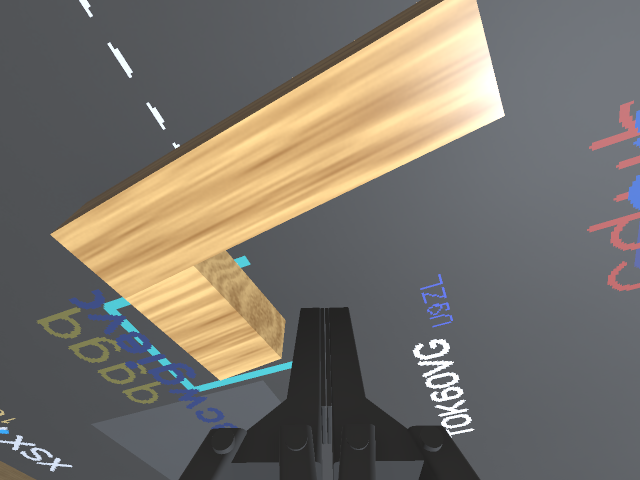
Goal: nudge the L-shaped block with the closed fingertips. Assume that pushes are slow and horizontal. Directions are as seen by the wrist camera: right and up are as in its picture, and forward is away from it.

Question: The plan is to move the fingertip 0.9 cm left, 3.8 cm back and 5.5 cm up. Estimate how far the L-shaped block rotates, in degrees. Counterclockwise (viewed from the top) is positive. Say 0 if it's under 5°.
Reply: 21

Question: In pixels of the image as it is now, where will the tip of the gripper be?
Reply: (283, 107)

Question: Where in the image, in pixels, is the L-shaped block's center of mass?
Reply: (244, 217)

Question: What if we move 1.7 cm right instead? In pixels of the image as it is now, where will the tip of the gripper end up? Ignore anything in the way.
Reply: (380, 328)

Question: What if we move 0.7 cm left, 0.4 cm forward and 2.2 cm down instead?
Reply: (302, 392)
